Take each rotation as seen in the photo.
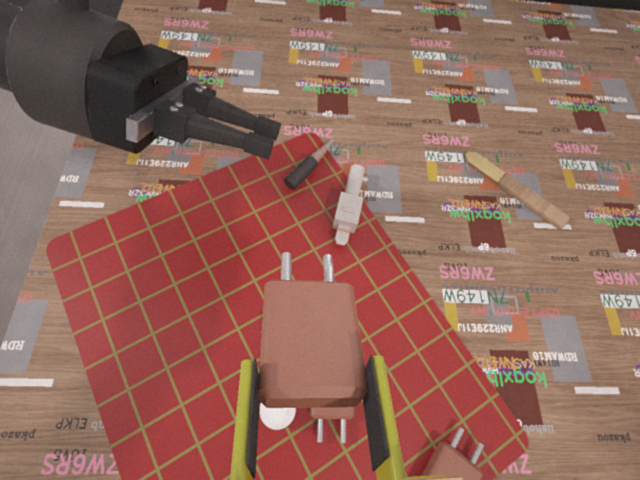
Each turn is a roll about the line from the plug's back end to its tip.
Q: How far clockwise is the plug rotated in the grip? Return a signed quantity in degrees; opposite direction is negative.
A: 5
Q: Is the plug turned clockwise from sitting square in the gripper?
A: yes
